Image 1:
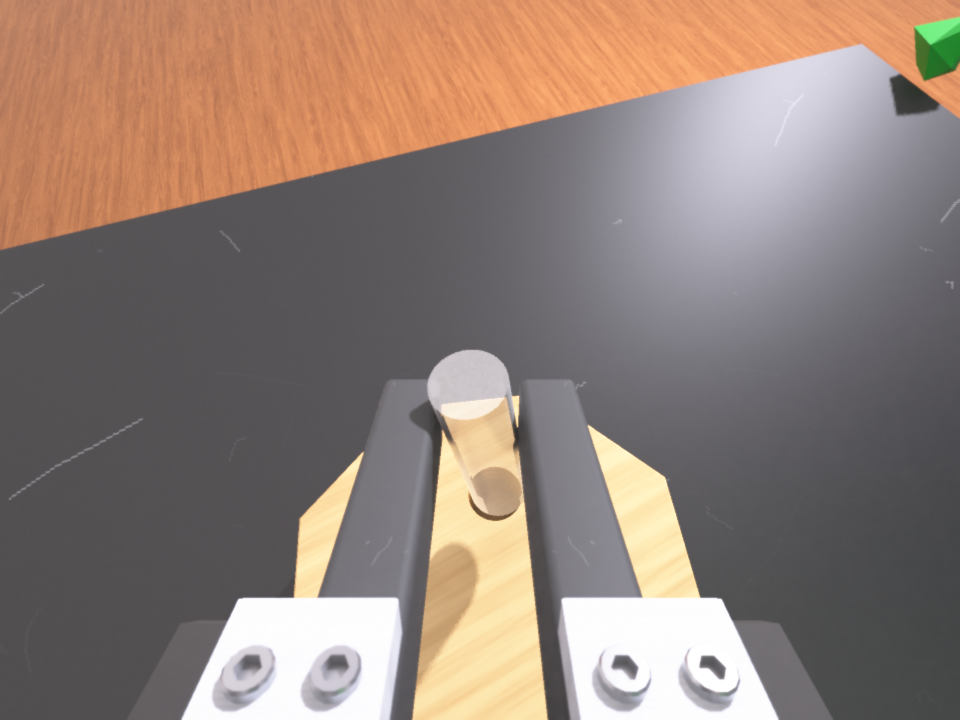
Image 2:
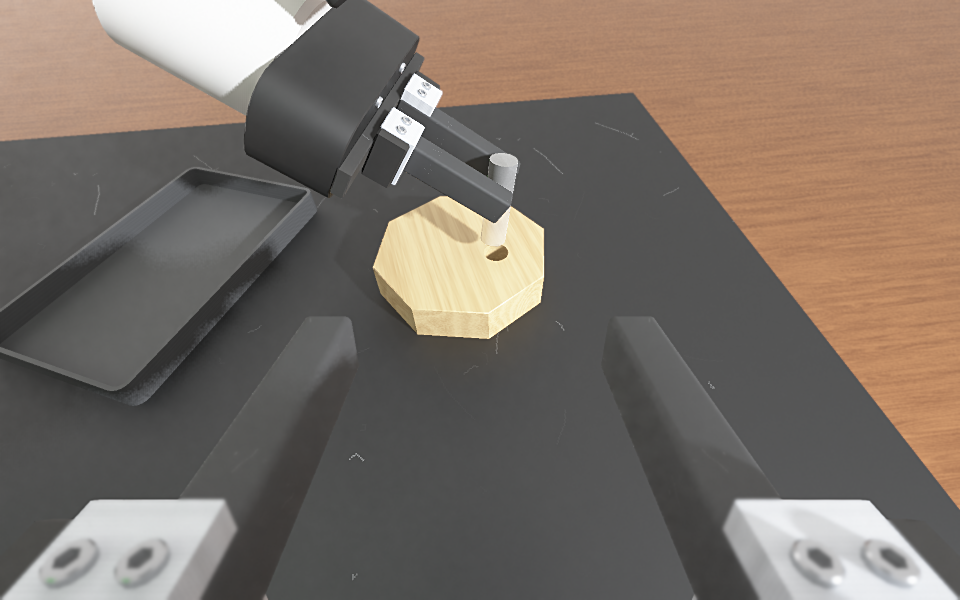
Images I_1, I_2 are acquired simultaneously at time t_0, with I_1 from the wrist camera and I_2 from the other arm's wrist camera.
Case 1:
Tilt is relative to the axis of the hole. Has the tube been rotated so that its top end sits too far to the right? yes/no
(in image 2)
yes
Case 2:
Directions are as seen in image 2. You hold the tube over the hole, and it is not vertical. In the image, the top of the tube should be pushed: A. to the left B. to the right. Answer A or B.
A
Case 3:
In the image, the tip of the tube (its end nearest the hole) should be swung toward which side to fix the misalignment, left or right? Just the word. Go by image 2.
right
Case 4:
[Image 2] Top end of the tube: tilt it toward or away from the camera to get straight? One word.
toward
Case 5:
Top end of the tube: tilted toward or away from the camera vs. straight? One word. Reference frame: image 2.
away
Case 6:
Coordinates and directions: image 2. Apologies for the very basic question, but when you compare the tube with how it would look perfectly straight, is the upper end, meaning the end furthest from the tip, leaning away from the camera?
Yes
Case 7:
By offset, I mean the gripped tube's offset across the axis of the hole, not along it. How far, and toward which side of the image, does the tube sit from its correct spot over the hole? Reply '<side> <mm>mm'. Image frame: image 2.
left 2.1mm
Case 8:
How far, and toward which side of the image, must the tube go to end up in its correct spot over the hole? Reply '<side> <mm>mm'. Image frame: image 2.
right 2.1mm
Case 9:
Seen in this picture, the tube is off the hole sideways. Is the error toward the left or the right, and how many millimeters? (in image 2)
Toward the left, 2.1 mm
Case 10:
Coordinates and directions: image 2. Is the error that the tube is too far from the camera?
No
